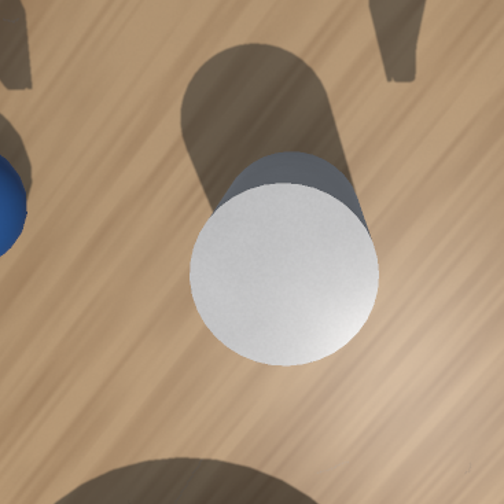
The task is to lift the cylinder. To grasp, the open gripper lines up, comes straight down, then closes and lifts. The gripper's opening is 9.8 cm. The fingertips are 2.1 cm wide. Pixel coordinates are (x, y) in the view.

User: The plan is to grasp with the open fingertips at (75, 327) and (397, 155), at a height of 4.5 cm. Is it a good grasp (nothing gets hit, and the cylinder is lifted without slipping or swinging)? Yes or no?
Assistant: Yes
